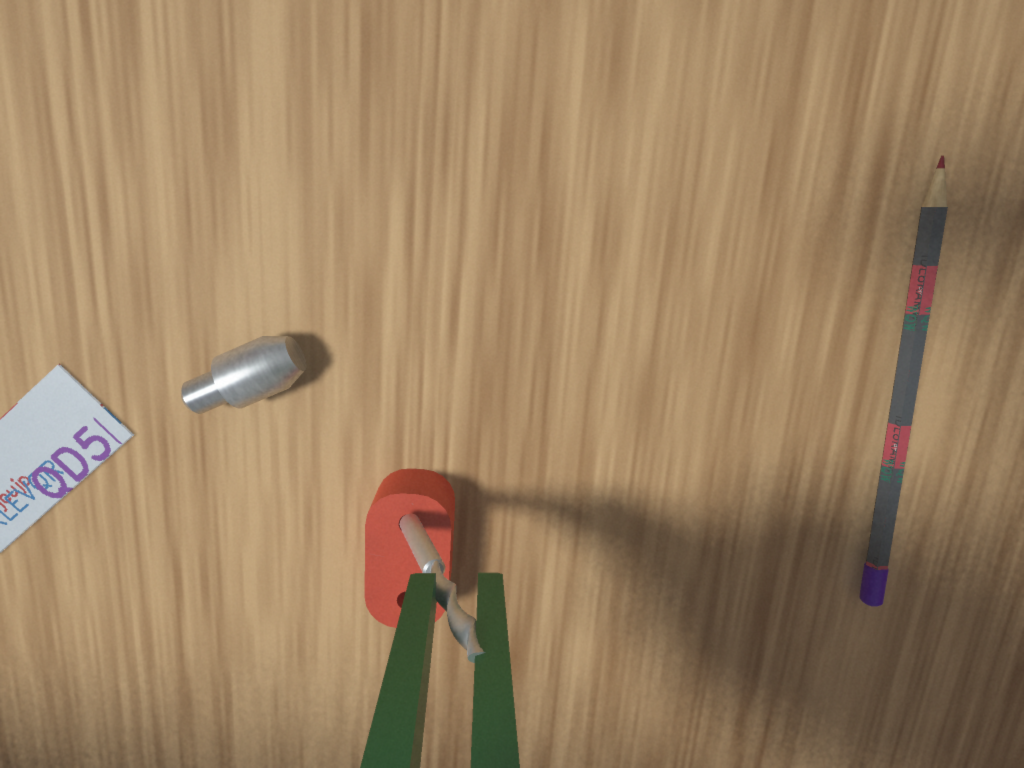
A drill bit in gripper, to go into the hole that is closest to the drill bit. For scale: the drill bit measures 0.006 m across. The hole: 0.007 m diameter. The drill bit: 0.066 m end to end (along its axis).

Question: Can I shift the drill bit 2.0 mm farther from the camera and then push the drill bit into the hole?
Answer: Not yet. Swing the drill bit's tail end 19° left and 7° farther from the camera, pivoting on its leading end. Then make that move, and guide it straight in.
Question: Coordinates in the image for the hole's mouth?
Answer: (410, 524)
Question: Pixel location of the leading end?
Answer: (409, 522)
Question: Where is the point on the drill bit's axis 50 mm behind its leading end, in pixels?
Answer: (458, 614)
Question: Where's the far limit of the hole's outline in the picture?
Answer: (407, 534)
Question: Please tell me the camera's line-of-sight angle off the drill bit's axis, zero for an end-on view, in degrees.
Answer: 29°
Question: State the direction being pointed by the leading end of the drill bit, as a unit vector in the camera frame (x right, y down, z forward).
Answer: [-0.37, -0.23, 0.90]
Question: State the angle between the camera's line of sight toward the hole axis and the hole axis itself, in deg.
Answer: 29°
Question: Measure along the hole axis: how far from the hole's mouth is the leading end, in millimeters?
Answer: 2.4 mm
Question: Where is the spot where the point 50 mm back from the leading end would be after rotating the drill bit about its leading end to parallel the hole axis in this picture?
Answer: (379, 627)
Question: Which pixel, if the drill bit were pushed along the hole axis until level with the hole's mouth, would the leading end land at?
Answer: (410, 518)
